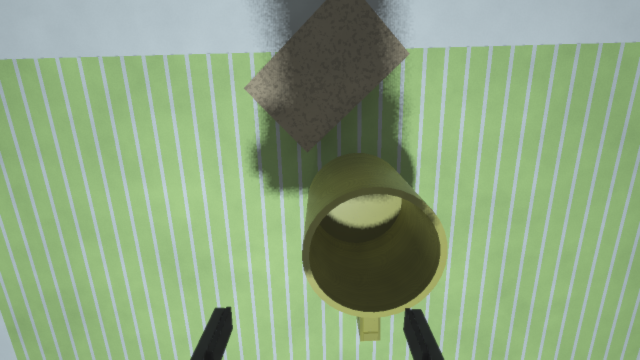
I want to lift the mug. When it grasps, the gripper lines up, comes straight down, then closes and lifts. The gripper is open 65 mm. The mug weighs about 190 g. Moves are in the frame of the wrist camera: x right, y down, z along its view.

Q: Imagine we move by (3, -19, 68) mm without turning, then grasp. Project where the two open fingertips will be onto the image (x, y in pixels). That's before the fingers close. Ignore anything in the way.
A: (268, 235) and (378, 236)

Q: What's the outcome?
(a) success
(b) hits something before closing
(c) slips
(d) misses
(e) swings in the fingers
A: a
